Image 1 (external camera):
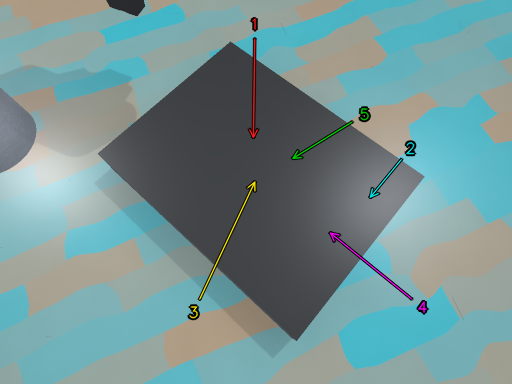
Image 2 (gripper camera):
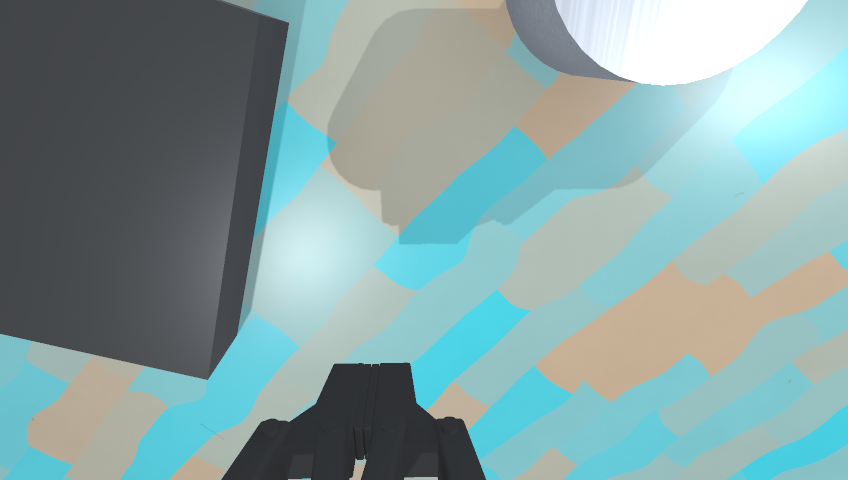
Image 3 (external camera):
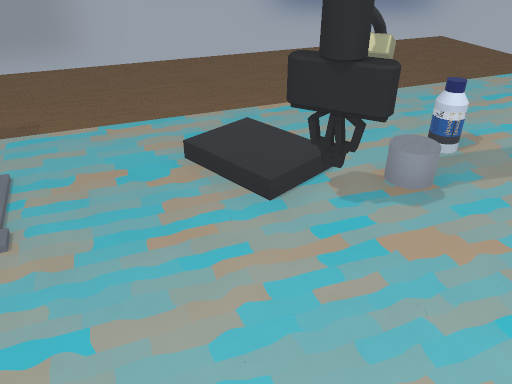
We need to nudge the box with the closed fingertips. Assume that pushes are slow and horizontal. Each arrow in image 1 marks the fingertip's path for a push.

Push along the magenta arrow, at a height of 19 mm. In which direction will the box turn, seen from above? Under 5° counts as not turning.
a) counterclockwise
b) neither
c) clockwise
b
